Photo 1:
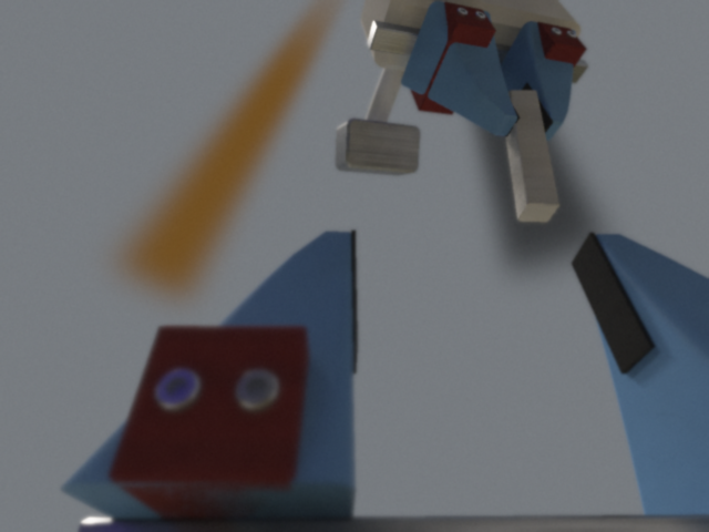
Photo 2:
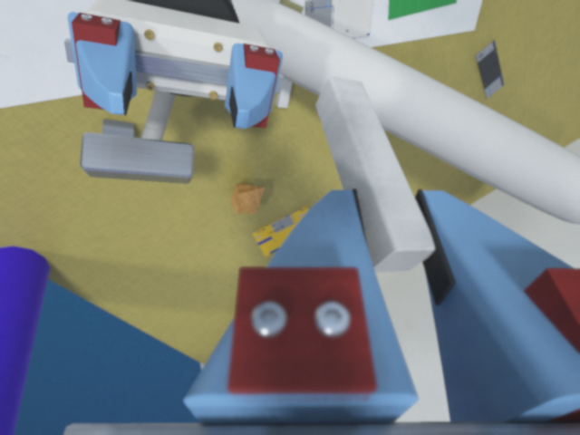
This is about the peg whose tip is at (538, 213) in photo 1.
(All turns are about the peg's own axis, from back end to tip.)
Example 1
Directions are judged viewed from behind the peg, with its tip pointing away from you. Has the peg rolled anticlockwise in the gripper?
No
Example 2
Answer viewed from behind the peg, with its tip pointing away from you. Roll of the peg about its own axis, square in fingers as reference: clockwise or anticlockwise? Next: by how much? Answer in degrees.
Clockwise, 18°
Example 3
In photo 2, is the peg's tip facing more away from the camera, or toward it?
Away
